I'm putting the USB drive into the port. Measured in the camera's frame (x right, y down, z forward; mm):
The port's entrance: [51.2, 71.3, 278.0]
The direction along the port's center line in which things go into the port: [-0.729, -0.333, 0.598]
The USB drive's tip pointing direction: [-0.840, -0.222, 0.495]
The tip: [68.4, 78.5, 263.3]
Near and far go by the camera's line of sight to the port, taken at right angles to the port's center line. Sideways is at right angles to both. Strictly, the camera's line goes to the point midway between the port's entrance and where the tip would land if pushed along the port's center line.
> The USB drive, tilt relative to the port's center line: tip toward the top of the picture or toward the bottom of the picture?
Down
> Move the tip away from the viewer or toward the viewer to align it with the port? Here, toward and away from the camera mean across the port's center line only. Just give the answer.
Away
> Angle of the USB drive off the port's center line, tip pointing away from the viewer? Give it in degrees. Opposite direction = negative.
-5
